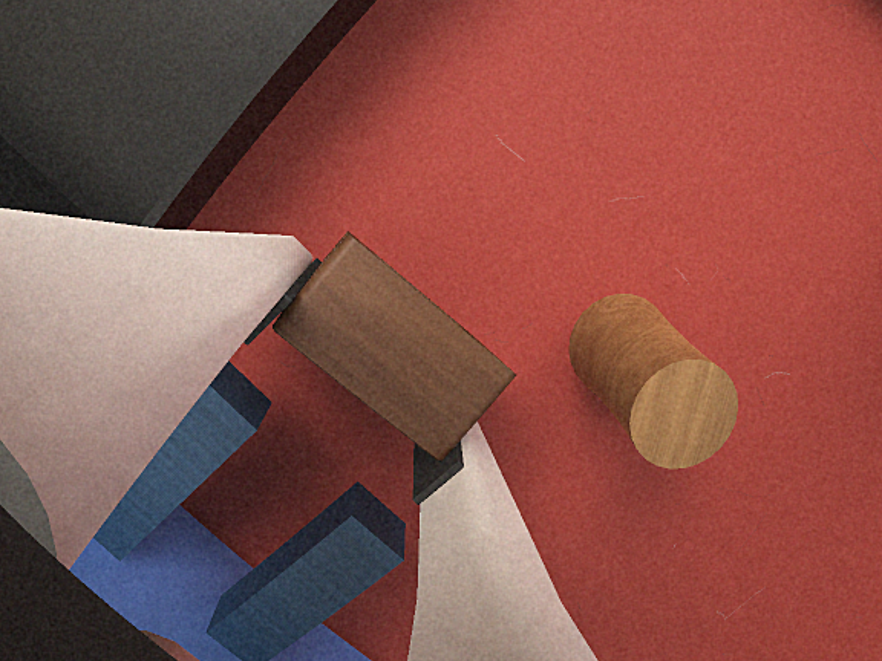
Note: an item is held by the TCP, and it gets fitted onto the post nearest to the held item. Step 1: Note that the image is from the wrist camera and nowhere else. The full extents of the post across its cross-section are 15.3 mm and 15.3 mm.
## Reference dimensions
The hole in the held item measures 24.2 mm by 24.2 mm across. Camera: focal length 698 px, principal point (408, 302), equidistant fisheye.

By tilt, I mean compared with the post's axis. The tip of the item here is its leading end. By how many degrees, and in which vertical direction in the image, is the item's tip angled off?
6.4° down
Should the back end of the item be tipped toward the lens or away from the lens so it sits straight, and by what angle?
Toward the lens, 8.0°
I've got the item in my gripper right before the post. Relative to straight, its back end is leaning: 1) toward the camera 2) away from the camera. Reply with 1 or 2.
2
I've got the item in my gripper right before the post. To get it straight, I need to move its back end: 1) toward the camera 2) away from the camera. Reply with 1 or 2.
1
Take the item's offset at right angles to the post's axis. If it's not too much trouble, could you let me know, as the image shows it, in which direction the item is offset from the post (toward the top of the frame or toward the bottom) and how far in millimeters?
Toward the bottom of the frame, 14.3 mm
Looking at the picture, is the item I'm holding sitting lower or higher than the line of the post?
lower
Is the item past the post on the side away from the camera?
Yes
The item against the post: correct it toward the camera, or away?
toward the camera
